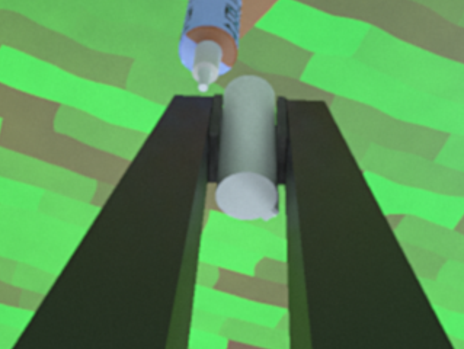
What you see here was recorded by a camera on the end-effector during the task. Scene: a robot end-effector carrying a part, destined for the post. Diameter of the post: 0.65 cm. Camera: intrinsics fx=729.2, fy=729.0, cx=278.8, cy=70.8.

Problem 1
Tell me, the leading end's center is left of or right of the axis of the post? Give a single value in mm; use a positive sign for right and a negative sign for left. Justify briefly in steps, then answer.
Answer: Leading end at (249, 96), post at (203, 87)
Gap along the axis ≈ 11.8 mm
Pushed straight on, it lands at (250, 66)
Its miss has a component of 45.0 px right
Scale that way ≈ 4.6 px/mm
Offset = 45.0 / 4.6 = 9.8 mm
=> 9.8

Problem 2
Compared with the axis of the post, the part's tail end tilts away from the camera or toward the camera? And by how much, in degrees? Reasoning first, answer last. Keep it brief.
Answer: Leading end at (249, 96)
30 mm back along its center line: (246, 193)
If it were straight, that would be at (245, 195)
The difference has a component of 1.7 px toward the camera
At about 4.58 px/mm, that's 1.7 / 4.58 = 0.4 mm
Its tail end leans asin(0.4 / 30) = 1° that way, so its leading end points away from the camera
=> 1 degree toward

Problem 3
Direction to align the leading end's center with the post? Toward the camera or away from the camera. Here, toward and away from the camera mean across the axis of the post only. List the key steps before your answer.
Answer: Leading end at (249, 96), post at (203, 87)
Gap along the axis ≈ 11.8 mm
Pushed straight on, it lands at (250, 66)
Its miss has a component of 25.9 px toward the camera
Scale that way ≈ 3.89 px/mm
Offset = 25.9 / 3.89 = 6.7 mm
=> Away

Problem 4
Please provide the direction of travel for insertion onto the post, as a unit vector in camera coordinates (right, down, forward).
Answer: [-0.01, -0.52, 0.85]

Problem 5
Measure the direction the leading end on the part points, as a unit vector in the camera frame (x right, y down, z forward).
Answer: [-0.02, -0.51, 0.86]
